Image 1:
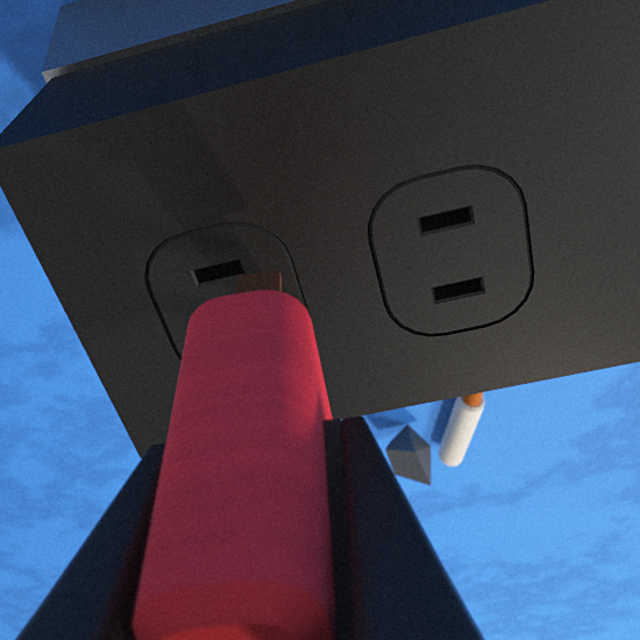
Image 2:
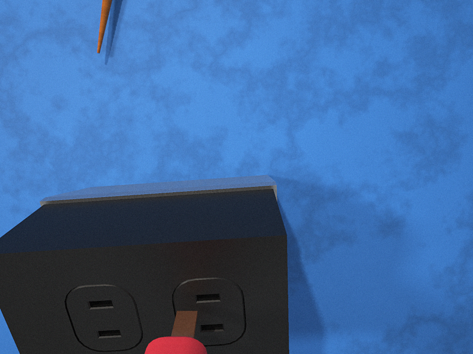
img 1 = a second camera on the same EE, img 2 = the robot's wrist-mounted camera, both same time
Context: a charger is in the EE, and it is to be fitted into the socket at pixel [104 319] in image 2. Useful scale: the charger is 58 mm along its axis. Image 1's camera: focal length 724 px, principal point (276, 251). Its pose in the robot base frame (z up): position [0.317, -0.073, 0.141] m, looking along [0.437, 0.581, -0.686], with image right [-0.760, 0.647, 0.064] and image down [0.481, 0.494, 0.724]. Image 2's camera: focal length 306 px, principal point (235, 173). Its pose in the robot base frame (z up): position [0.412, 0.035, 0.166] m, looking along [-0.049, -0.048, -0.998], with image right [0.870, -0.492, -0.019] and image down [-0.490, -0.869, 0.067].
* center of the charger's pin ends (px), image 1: (268, 310)
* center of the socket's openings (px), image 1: (452, 256)
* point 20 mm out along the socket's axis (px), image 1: (483, 337)
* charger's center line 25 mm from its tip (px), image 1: (264, 431)
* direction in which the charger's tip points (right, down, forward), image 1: [0.01, -0.52, 0.85]
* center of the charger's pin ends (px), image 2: (188, 327)
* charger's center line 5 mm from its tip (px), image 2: (186, 341)
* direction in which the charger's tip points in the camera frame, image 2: [0.00, -0.34, 0.94]
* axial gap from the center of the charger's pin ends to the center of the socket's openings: 4.6 mm
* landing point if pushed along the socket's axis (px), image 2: (190, 316)
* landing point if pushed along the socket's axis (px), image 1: (268, 293)
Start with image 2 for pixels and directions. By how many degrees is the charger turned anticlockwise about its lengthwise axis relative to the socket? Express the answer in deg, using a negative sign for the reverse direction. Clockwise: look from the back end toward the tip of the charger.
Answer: -4
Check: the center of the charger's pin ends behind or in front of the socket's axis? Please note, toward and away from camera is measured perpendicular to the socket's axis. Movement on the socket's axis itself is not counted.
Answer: in front
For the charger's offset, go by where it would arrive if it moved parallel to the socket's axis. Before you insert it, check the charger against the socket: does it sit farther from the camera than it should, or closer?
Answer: Closer
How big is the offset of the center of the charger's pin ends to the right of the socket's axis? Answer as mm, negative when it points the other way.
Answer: +26.4
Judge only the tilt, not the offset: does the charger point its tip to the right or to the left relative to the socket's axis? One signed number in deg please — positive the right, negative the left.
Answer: 0
